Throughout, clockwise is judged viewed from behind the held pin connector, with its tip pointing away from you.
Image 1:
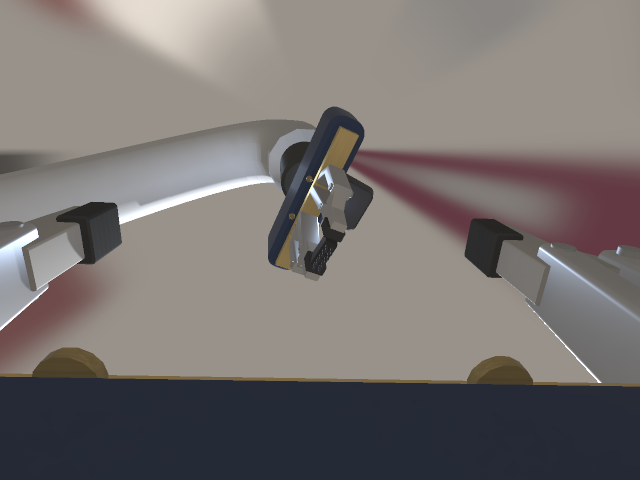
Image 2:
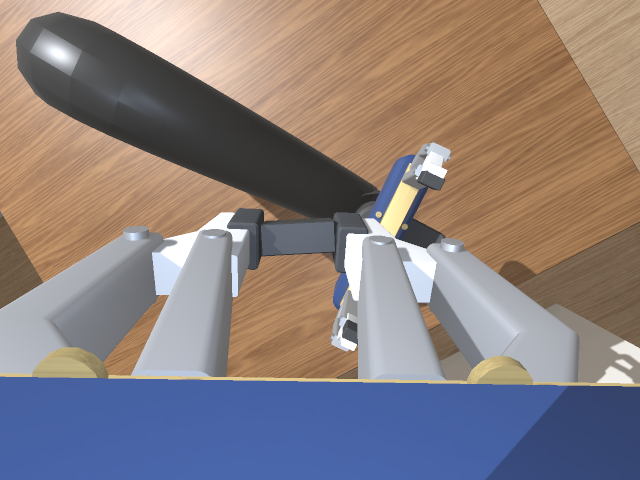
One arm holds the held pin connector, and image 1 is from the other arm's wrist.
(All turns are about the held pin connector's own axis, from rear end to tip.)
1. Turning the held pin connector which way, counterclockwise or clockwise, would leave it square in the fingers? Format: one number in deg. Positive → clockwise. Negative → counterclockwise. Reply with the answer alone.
5
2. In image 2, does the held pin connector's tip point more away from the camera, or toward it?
away
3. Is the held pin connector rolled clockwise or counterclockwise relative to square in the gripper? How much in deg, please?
counterclockwise, 5 degrees
